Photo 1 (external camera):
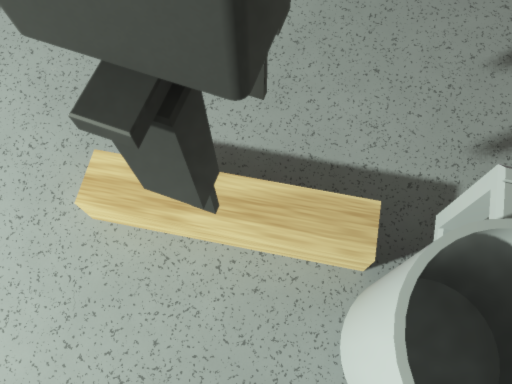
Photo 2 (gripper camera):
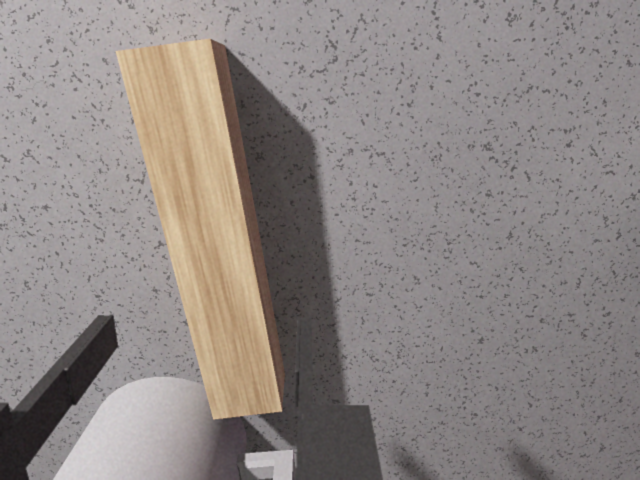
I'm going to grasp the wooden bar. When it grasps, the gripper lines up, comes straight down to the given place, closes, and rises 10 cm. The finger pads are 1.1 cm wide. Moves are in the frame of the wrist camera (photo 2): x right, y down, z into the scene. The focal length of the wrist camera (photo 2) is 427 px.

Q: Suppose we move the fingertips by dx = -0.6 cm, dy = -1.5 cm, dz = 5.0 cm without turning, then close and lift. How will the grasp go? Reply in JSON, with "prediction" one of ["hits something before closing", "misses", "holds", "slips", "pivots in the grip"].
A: {"prediction": "holds"}

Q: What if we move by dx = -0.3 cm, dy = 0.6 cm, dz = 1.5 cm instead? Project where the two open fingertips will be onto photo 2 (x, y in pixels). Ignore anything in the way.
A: (128, 339) and (289, 341)
